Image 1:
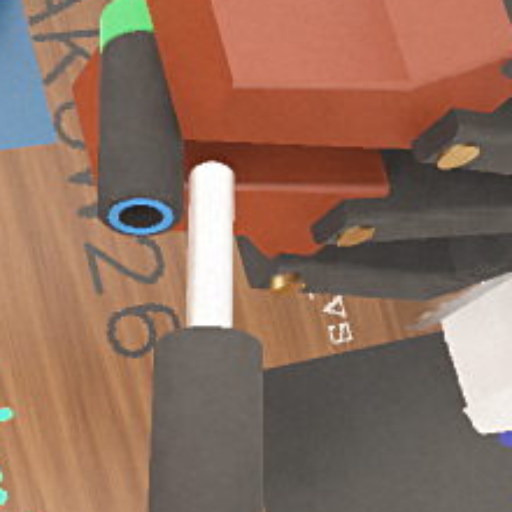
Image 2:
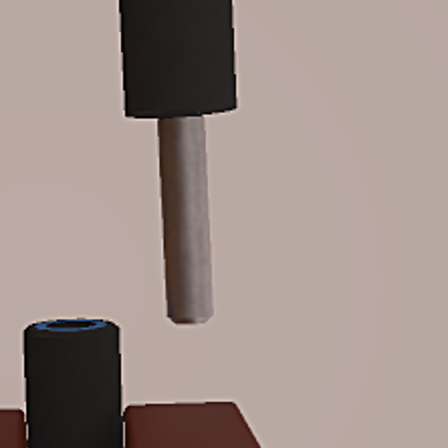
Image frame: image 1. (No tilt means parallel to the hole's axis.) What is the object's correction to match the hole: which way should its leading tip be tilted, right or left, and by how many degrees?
Left, 2 degrees
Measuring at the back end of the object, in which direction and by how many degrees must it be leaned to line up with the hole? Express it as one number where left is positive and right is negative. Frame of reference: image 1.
-2°
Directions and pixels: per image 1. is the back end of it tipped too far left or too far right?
left
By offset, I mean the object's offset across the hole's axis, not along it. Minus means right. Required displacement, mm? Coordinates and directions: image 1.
6.8 mm
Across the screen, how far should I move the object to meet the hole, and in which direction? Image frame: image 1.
6.8 mm to the left
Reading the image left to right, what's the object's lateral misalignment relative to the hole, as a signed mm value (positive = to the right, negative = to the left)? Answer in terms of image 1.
+6.8 mm
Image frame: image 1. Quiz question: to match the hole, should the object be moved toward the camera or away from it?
Away from it
